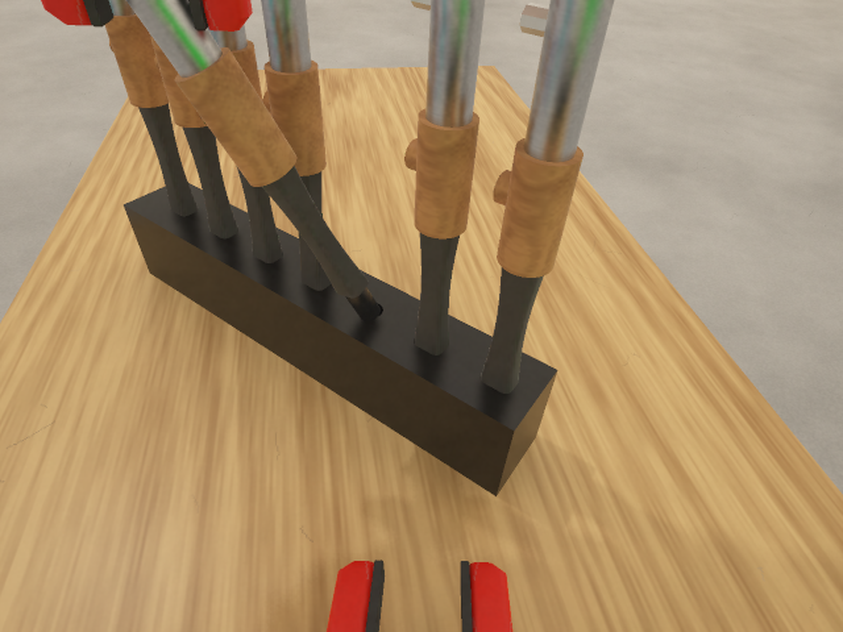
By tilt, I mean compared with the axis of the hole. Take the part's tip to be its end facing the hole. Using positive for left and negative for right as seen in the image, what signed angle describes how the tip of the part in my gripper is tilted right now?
-24.2°
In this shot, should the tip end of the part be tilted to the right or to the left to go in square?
It should be tilted to the left.
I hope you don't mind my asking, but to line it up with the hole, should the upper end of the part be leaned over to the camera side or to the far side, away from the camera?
Far side
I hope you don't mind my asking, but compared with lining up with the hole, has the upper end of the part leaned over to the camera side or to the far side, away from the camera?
Camera side
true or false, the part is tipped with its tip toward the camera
false
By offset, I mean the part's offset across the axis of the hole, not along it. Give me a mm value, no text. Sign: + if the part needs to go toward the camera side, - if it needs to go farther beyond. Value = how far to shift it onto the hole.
-2.7
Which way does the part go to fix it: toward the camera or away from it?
Away from the camera, 2.7 mm.
